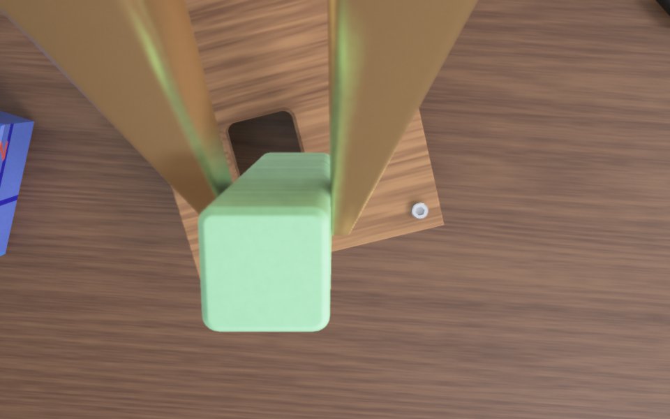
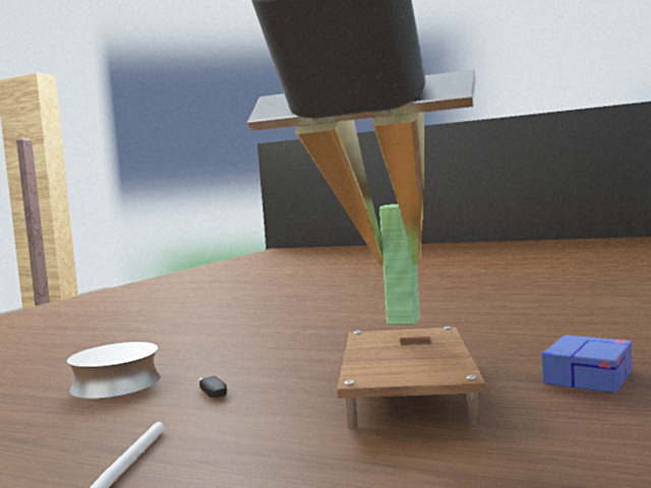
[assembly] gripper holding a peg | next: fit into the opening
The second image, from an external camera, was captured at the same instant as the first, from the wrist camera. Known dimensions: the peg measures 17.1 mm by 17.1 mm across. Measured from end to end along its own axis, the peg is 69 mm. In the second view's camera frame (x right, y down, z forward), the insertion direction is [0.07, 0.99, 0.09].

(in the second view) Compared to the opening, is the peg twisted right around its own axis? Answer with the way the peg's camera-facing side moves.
no
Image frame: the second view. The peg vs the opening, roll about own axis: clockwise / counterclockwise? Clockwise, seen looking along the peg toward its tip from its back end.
clockwise
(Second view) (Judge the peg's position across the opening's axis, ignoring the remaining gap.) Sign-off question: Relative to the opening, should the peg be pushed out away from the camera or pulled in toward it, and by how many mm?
In toward the camera, 9.5 mm
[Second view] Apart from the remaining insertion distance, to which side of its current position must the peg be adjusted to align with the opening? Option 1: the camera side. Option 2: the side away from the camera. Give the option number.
1
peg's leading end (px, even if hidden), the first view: (296, 187)
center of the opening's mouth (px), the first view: (265, 151)
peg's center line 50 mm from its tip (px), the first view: (277, 236)
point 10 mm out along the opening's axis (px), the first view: (260, 155)
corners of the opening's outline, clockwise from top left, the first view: (222, 125), (289, 108), (307, 175), (241, 192)
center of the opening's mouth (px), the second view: (416, 341)
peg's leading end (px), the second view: (403, 321)
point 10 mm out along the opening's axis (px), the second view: (415, 324)
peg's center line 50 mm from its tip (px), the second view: (398, 238)
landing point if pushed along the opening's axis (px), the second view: (404, 337)
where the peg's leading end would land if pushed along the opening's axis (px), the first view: (299, 181)
